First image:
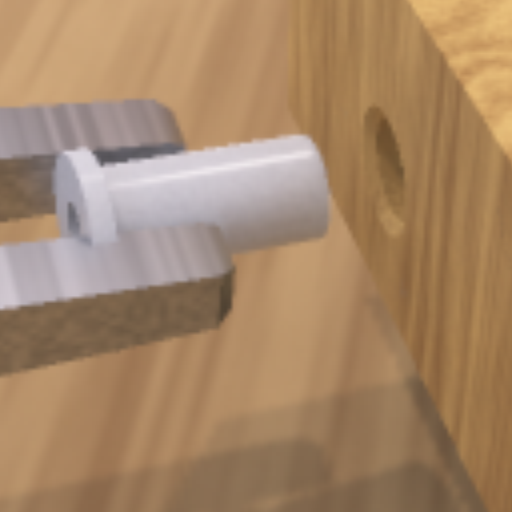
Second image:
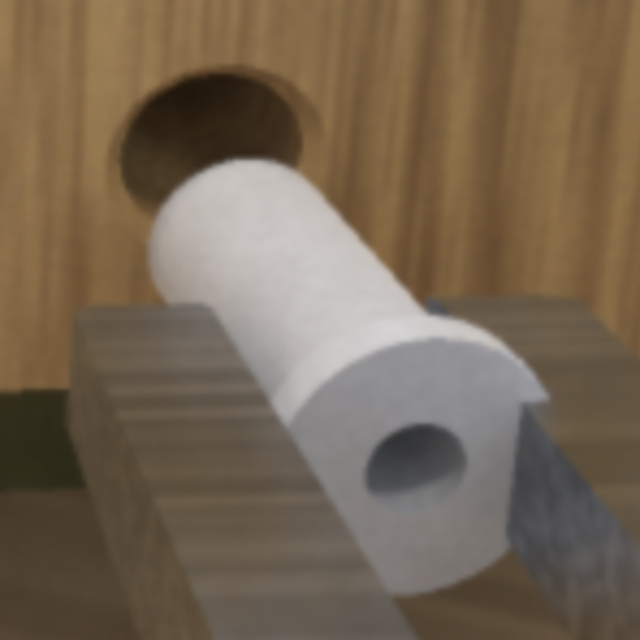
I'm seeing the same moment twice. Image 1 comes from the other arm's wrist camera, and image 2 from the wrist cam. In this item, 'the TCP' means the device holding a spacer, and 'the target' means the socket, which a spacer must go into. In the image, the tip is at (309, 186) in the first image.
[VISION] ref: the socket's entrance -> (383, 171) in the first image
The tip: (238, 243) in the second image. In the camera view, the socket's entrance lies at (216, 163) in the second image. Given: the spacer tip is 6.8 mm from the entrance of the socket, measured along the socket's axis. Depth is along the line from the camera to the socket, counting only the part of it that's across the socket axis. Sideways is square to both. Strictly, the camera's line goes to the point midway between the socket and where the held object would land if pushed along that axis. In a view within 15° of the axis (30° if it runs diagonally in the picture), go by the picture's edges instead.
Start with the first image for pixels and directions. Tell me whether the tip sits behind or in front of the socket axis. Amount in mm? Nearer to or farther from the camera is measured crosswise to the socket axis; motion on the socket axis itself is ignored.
1.1 mm behind

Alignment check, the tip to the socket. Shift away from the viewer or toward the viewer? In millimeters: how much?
1.1 mm toward

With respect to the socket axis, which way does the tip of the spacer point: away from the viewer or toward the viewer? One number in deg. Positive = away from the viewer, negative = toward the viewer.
6

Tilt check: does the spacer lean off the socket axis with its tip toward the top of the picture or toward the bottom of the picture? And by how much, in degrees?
0 degrees
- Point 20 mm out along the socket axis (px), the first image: (166, 210)
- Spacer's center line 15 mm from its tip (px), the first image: (147, 215)
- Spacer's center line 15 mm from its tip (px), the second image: (356, 393)
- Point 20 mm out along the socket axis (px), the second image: (334, 376)
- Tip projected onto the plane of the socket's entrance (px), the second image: (203, 177)
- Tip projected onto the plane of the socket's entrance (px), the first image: (380, 174)

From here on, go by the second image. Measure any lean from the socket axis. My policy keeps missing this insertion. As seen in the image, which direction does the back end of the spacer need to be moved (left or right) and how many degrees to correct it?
Left, 6 degrees

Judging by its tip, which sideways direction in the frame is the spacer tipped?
Left
